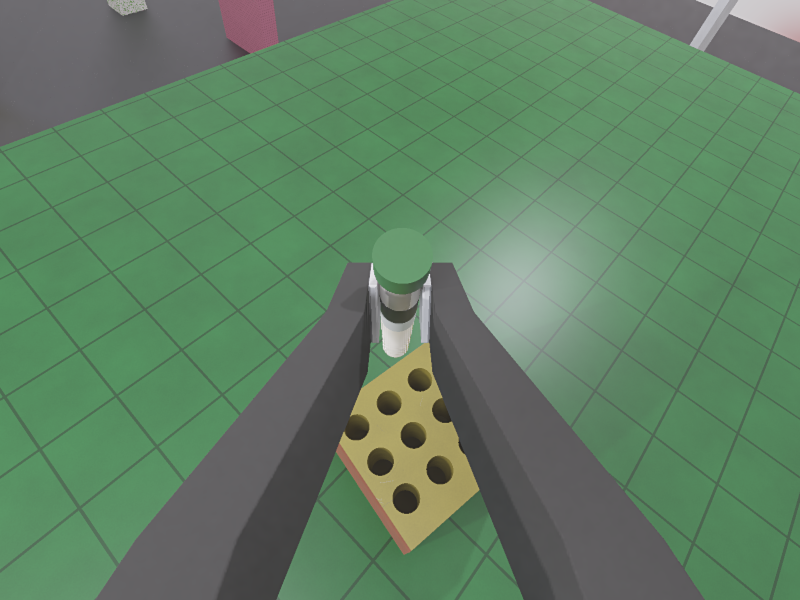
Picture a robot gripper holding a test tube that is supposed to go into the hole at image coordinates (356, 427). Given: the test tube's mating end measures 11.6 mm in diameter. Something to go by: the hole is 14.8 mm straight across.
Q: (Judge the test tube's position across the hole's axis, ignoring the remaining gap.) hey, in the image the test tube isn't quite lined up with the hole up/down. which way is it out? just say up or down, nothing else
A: up
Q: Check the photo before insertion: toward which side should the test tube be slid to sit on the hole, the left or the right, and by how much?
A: The left, 22.7 mm
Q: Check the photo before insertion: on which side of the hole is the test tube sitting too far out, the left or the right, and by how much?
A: The right, 22.7 mm
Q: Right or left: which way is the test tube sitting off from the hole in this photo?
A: right
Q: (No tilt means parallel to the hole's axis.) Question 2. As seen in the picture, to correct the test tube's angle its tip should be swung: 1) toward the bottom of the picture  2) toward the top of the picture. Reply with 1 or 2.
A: 1
